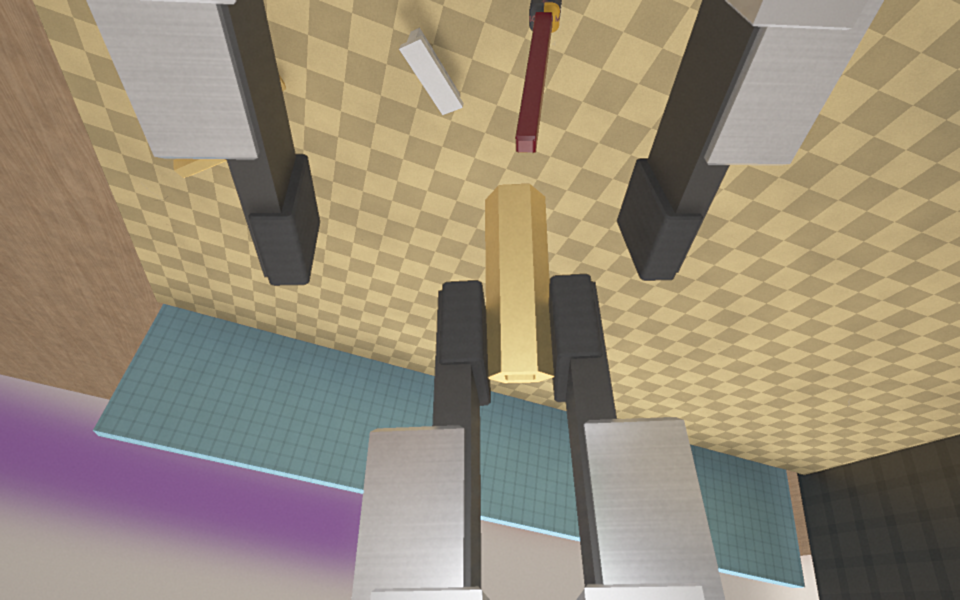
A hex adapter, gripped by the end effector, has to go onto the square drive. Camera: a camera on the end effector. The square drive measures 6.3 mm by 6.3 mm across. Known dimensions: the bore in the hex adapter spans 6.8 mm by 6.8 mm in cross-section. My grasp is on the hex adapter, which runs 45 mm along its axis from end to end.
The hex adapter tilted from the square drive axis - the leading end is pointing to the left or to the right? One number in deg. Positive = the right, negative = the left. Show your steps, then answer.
Leading end at [514, 197]
30 mm back along its center line: [518, 313]
If it were straight, that would be at [499, 297]
The difference has a component of 21.1 px to the right
At about 4.49 px/mm, that's 21.1 / 4.49 = 4.7 mm
Its rear end leans asin(4.7 / 30) = 9° that way, so its leading end points to the left
Answer: -9

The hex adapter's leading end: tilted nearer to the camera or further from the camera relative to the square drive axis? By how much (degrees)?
14° nearer

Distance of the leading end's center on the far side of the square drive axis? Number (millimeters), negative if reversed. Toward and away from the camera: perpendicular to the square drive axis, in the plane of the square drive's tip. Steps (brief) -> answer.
Leading end at [514, 197], square drive at [525, 146]
Gap along the axis ≈ 34.0 mm
Pushed straight on, it lands at [528, 109]
Its miss has a component of 37.3 px nearer to the camera
Scale that way ≈ 2.8 px/mm
Offset = 37.3 / 2.8 = 13.3 mm
Answer: -13.3
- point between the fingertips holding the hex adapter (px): [517, 306]
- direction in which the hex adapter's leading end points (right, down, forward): [-0.01, -0.95, 0.32]
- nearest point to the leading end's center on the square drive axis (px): [513, 232]
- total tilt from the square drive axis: 17°
